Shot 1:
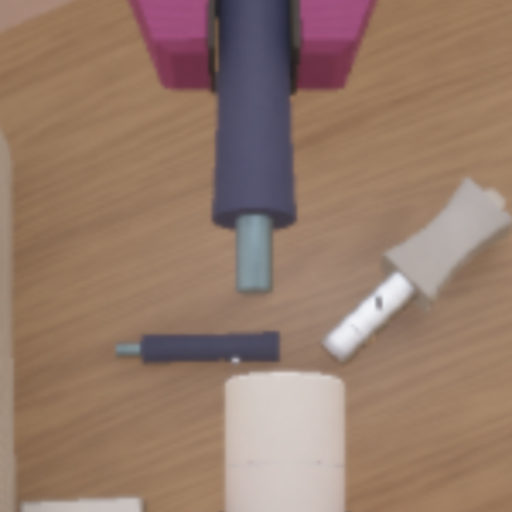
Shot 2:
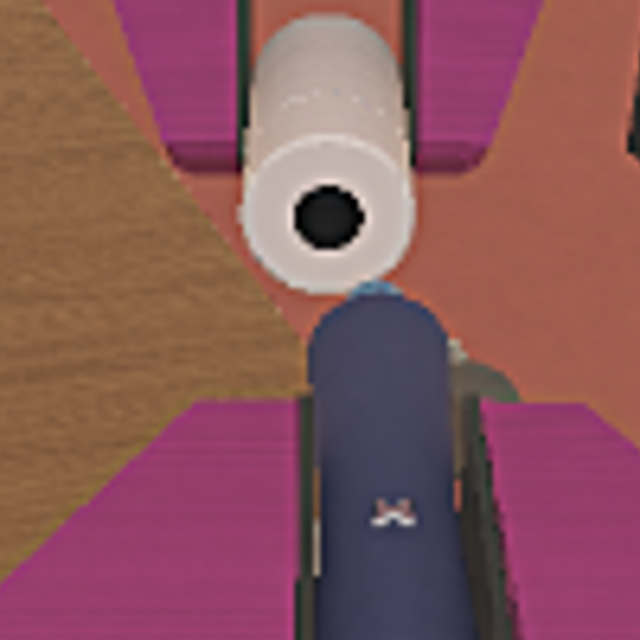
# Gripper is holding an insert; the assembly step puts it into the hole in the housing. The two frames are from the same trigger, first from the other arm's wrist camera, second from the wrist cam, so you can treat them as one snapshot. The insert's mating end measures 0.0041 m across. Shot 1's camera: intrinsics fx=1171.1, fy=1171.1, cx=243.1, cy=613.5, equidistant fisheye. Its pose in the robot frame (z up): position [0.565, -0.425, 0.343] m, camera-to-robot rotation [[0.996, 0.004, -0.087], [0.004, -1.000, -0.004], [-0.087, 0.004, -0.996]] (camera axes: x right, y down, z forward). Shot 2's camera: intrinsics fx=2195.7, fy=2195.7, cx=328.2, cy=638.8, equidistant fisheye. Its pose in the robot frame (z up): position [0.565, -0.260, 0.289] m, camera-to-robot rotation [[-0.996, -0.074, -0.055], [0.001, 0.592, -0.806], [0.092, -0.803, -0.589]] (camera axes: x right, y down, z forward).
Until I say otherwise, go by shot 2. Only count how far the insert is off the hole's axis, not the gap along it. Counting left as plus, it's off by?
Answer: -3 mm
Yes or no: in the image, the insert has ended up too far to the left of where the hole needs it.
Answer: No
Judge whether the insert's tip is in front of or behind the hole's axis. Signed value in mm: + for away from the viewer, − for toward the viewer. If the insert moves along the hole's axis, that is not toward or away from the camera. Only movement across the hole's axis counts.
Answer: 2
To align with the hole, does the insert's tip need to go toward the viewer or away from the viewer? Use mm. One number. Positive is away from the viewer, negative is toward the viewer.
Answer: -2
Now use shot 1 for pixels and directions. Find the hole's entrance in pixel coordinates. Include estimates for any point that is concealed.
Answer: [284, 381]
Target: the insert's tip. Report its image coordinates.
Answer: [254, 291]
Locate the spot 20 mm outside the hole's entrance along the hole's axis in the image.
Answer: [283, 198]
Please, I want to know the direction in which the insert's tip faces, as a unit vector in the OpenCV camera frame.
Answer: [0.00, 1.00, 0.05]
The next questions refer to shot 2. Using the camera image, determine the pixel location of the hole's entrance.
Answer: [328, 218]
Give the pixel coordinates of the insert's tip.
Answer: [375, 305]
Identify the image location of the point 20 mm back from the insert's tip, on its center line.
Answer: [383, 446]
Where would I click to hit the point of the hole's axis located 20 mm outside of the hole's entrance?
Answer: [330, 340]
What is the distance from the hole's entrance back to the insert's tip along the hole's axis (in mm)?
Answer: 10
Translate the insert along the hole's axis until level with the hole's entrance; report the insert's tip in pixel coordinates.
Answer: [372, 246]
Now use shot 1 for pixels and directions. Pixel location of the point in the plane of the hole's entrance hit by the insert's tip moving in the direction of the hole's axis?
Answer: [254, 384]
